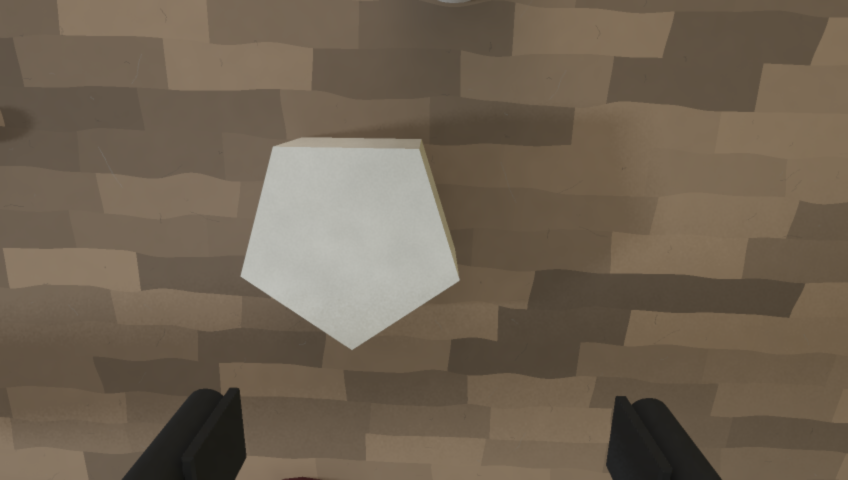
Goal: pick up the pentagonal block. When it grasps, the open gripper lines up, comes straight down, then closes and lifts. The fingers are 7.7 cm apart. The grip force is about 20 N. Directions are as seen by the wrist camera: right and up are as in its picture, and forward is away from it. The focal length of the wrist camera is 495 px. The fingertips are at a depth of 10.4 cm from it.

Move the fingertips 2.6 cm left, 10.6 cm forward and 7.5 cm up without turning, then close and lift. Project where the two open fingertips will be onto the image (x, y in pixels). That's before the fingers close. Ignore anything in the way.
[273, 154] and [454, 157]

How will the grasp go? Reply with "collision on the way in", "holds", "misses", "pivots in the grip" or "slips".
holds
